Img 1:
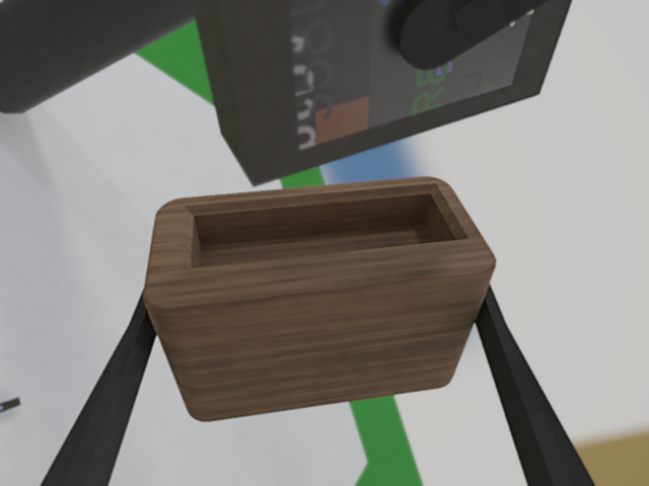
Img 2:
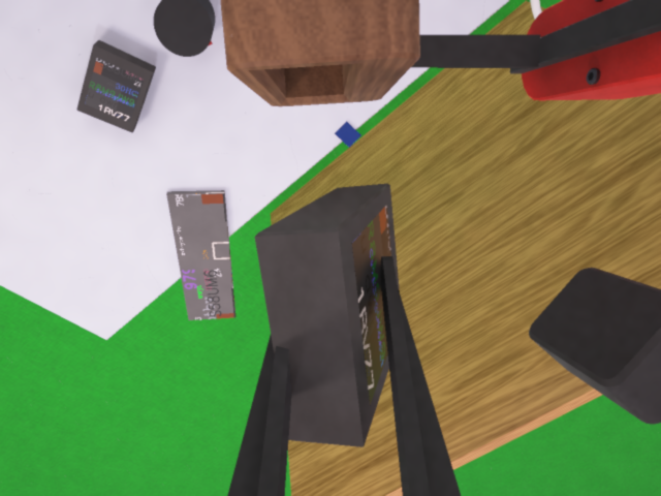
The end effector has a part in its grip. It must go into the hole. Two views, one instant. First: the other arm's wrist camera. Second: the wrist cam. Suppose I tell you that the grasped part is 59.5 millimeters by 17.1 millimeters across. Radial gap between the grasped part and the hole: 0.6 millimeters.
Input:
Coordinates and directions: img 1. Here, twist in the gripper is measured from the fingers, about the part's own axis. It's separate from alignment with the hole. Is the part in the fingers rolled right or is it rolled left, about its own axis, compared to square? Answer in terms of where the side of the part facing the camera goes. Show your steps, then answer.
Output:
Across its leading end, its midline runs from [239, 160] to [506, 79]
Square in the fingers, that would run from [231, 136] to [529, 98]
So it's rolled about 15° right
Final answer: Right
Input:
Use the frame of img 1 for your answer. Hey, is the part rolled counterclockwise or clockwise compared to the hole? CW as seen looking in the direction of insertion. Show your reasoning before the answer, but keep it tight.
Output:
Across its leading end, its midline runs from [239, 160] to [506, 79]
Matched to the hole, that would run from [231, 135] to [530, 99]
So it's rolled about 17° counterclockwise
Final answer: Counterclockwise
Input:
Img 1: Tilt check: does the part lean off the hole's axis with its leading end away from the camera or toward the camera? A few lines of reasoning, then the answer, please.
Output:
If it were straight, the part would be seen about 63° from end-on
It's seen about 59° from end-on
Its back end leans 63 - 59 = 4° toward the camera, so its leading end points away from the camera
Final answer: Away
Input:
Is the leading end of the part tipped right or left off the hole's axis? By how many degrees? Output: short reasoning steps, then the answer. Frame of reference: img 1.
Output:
Leading end at [384, 116]
10 mm back along its center line: [389, 65]
If it were straight, that would be at [390, 63]
The difference has a component of 1.9 px left
At about 5.77 px/mm, that's 1.9 / 5.77 = 0.3 mm
Its back end leans asin(0.3 / 10) = 2° that way, so its leading end points right
Final answer: 2 degrees right
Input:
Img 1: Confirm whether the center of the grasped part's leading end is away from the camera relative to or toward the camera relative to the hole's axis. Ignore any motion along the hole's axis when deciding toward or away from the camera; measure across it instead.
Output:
Toward
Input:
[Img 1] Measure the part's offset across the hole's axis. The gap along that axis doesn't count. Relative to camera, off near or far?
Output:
Near
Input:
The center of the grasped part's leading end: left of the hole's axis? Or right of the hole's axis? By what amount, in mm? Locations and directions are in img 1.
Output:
12.0 mm right
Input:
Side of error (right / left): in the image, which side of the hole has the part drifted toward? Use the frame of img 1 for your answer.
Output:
Right
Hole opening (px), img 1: [321, 221]
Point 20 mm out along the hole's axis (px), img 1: [322, 147]
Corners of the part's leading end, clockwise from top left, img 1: [225, 137], [481, 64], [533, 97], [255, 186]
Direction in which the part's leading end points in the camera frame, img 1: [0.03, 0.67, 0.74]
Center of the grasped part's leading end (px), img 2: [336, 202]
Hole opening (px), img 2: [311, 89]
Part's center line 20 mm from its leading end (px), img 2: [345, 279]
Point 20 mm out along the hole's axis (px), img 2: [316, 168]
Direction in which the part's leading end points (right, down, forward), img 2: [-0.12, -0.96, -0.26]
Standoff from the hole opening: 28.4 mm
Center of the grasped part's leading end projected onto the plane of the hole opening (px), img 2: [330, 81]
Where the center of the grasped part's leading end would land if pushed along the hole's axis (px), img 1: [372, 230]
